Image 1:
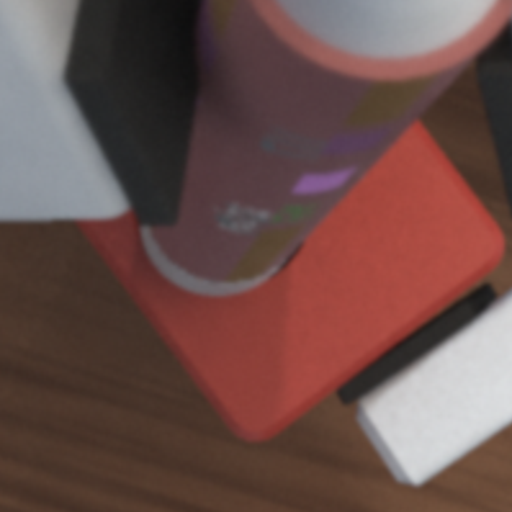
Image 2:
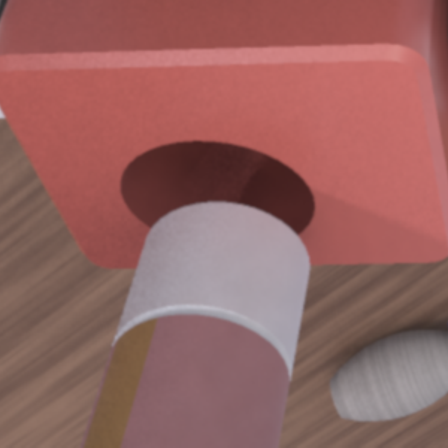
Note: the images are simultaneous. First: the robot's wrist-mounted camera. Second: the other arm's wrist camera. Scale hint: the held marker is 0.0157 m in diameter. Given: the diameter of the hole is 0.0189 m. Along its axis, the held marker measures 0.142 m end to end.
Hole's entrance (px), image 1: [224, 200]
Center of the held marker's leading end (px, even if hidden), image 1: [218, 219]
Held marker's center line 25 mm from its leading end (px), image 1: [238, 186]
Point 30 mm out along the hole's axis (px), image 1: [192, 188]
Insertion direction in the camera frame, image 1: [-0.13, 0.14, 0.98]
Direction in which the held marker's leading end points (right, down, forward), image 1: [-0.29, 0.22, 0.93]
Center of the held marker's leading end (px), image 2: [229, 253]
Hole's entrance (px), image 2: [218, 198]
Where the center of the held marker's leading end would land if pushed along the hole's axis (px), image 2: [238, 205]
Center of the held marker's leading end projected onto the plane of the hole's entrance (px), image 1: [224, 221]
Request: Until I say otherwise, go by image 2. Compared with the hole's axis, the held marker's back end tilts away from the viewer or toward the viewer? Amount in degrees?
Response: Toward, 11 degrees
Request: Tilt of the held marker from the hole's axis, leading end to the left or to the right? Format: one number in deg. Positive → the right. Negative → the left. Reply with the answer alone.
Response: +2
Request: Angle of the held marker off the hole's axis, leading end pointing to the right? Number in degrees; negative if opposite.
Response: +2
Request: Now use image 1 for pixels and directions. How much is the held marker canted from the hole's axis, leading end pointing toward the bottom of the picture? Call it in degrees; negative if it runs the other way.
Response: +5
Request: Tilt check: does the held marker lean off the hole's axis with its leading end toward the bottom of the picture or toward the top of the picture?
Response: Down
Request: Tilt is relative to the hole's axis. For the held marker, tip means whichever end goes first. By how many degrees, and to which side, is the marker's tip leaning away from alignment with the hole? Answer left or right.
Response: 9 degrees, left
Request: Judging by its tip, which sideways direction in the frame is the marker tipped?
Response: Left
